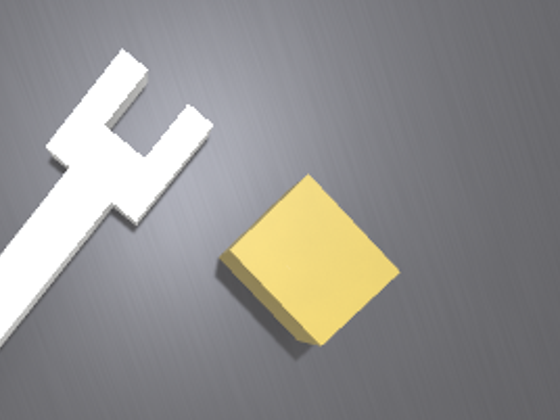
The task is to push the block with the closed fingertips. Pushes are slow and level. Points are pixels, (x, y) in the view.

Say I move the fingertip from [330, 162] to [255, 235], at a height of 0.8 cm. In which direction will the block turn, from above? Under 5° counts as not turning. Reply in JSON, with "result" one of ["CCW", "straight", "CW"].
{"result": "CCW"}
